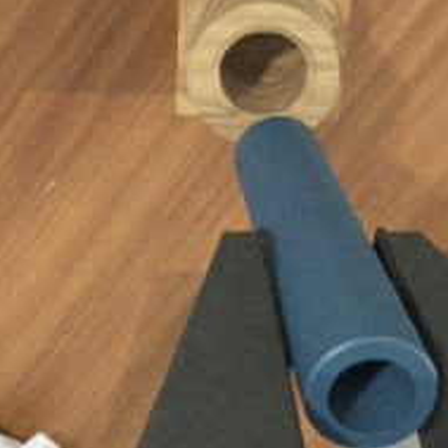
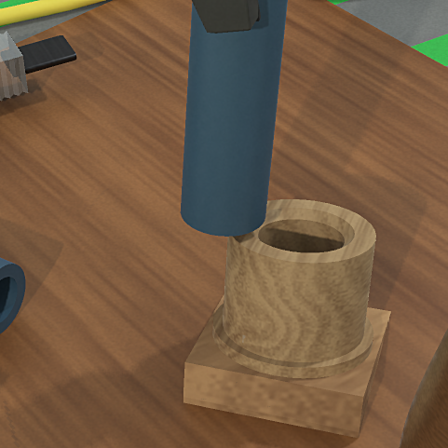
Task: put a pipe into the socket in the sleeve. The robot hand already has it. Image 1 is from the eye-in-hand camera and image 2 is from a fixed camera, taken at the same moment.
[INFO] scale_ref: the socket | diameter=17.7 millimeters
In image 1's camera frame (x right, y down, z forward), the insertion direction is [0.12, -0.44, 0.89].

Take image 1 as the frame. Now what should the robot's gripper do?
Swing the pipe's tail end 7 degrees to the left, pivoting on its leading end. Move the pipe 2.1 mm to the left and 16.1 mm nearer to the camera. Then push it straight in.
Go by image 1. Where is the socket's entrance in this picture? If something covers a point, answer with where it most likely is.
[262, 77]
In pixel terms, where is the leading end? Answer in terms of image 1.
[276, 156]
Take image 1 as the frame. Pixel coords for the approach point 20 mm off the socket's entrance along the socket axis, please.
[264, 113]
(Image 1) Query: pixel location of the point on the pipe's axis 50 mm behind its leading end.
[321, 269]
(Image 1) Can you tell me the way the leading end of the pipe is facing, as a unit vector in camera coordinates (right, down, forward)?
[0.00, -0.41, 0.91]
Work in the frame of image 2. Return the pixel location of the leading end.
[222, 213]
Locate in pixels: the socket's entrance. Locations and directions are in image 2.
[301, 229]
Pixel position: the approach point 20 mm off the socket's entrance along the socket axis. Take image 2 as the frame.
[310, 138]
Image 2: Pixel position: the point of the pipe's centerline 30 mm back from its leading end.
[233, 79]
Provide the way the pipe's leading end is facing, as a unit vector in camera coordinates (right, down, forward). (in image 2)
[-0.01, 0.81, 0.58]
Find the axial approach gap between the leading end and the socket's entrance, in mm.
2.7 mm
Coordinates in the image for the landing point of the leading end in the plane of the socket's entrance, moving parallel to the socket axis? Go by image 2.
[222, 225]
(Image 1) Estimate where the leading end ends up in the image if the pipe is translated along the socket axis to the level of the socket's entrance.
[276, 151]
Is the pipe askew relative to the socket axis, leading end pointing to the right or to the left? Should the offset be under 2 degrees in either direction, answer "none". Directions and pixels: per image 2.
none
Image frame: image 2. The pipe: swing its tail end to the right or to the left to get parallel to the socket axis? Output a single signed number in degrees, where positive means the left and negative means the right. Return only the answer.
1
